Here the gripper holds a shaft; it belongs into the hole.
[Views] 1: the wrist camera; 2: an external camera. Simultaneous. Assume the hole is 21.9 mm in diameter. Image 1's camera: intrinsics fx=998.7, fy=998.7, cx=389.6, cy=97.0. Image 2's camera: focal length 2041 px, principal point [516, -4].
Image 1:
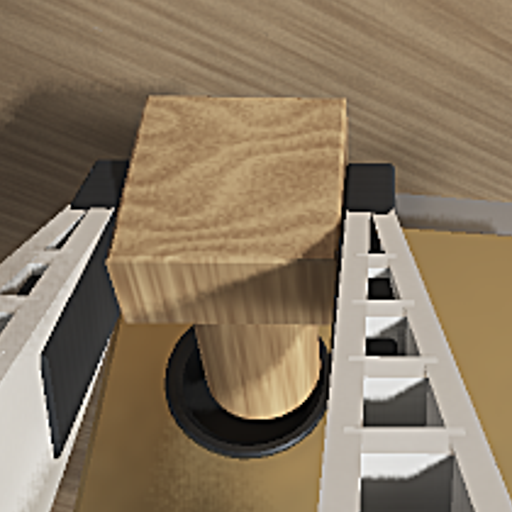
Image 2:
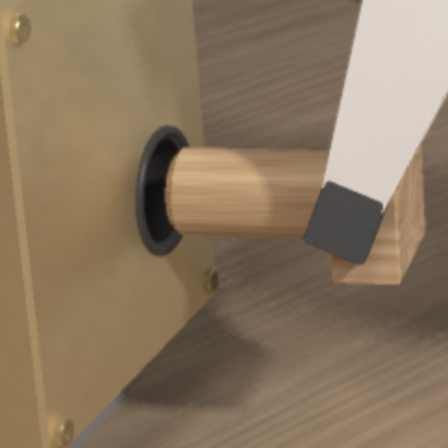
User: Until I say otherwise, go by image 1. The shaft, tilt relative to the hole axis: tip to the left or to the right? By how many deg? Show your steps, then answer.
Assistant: Tip at [264, 371]
30 mm back along its center line: [248, 263]
If it were straight, that would be at [271, 266]
The difference has a component of 22.9 px to the left
At about 7.19 px/mm, that's 22.9 / 7.19 = 3.2 mm
Its tail end leans asin(3.2 / 30) = 6° that way, so its tip points to the right
So: Right, 6 deg

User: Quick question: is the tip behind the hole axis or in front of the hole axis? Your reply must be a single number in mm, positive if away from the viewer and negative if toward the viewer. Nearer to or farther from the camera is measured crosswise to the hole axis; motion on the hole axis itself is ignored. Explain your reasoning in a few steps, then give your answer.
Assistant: Image 1: tip at [264, 371], hole at [250, 374]
Image 2: tip at [177, 190], hole at [168, 190]
Let g be the gap along the axis, d the offset away from image 1's camera, and s the offset to the right in image 1
s ≈ 2.2 mm
In image 1 it looks 0.4 mm out along the axis: 0.47 g + 0.88 d - 0.01 s = 0.4
In image 2 it looks 1.7 mm out along the axis: 0.91 g + 0.17 d - 0.37 s = 1.7
Solving: g = 3.0 mm, d = -1.1 mm
So: -1.1

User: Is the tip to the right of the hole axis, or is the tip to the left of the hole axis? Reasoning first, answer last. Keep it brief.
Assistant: Tip at [264, 371], hole at [250, 374]
Gap along the axis ≈ 3.0 mm
Pushed straight in, it lands at [263, 380]
Its miss has a component of 13.6 px to the right
Scale that way ≈ 6.14 px/mm
Offset = 13.6 / 6.14 = 2.2 mm
So: Right
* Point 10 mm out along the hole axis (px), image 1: [251, 343]
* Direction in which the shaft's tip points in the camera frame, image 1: [-0.02, 0.70, 0.71]
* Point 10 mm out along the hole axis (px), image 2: [212, 193]
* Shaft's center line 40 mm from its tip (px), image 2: [363, 195]
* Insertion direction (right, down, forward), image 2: [-0.97, -0.03, 0.25]
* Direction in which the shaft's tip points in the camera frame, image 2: [-0.99, -0.01, 0.15]
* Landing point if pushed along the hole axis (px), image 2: [163, 190]
